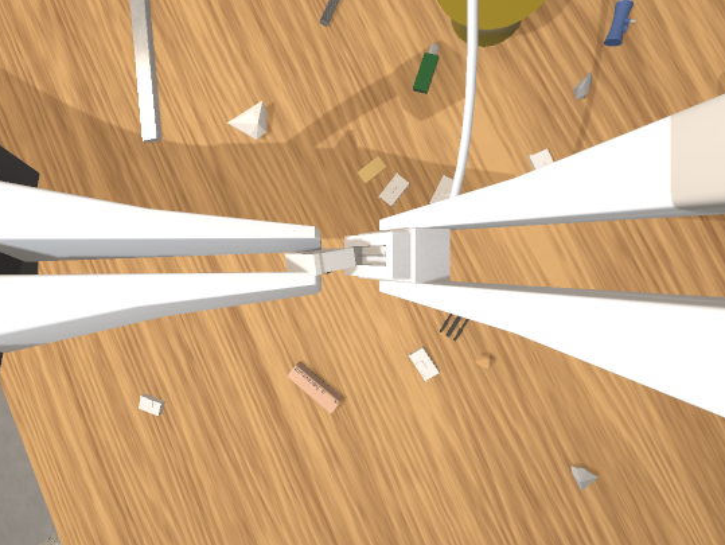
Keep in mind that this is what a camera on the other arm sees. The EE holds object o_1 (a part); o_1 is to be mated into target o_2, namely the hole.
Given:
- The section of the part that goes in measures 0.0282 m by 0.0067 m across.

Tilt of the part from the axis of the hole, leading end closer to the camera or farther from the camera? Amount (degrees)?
farther, 1°

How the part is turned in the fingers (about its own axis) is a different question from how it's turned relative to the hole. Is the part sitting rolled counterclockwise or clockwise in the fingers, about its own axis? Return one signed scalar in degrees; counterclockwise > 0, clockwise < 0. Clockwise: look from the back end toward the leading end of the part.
-17

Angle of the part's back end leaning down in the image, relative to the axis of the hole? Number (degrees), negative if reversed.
+9

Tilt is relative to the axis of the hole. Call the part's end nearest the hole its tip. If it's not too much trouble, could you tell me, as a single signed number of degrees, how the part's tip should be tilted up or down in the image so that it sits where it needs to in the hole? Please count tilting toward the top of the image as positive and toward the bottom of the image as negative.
-9°

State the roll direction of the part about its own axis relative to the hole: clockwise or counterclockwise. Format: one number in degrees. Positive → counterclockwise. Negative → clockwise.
0

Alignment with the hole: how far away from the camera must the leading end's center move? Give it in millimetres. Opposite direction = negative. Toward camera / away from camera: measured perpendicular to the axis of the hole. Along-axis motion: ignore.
-5.4

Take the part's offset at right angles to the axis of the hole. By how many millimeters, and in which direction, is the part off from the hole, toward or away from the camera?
5.4 mm away from the camera

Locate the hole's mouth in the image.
(365, 255)

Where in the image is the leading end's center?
(337, 256)

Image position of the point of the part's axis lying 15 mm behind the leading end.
(301, 263)

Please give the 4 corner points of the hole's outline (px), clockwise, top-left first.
(348, 246), (385, 245), (385, 266), (348, 264)

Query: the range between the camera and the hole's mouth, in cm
15.9 cm

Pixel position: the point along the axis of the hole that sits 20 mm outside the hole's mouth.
(317, 255)

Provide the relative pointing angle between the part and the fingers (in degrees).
27°

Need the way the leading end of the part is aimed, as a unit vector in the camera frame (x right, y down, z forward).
[0.89, -0.16, 0.43]

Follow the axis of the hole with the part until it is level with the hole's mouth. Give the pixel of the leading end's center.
(359, 256)

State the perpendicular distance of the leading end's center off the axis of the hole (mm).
5.5 mm
